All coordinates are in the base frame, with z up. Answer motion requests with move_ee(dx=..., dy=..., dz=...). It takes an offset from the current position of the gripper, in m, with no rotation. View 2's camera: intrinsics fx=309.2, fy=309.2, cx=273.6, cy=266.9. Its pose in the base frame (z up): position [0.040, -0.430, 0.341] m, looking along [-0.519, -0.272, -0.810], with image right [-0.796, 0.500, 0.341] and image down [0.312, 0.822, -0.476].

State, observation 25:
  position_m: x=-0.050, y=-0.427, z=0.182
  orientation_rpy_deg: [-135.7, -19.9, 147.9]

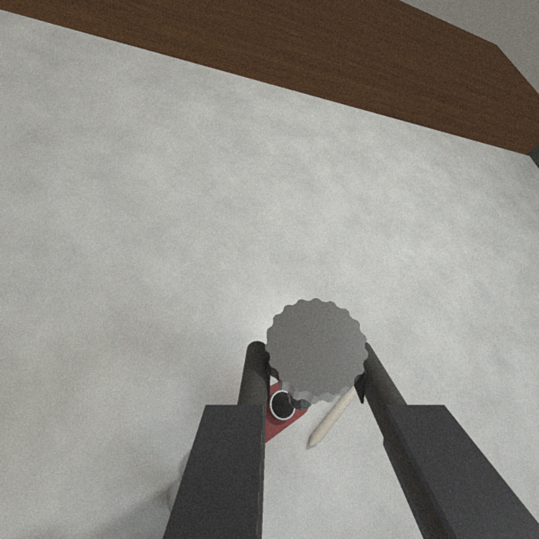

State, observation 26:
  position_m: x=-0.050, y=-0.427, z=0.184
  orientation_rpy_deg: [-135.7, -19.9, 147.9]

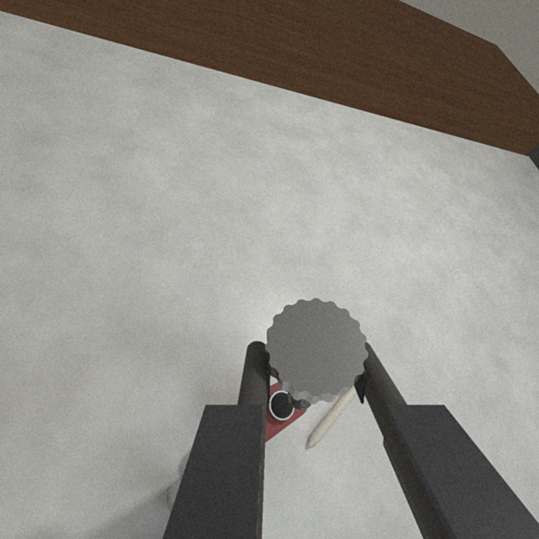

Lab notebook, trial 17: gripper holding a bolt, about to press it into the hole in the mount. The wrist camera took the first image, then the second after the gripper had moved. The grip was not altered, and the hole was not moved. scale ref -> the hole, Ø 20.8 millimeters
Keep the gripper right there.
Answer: move_ee(dx=0.000, dy=0.000, dz=0.000)
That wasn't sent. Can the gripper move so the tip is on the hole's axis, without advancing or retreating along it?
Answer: move_ee(dx=0.001, dy=0.002, dz=0.000)
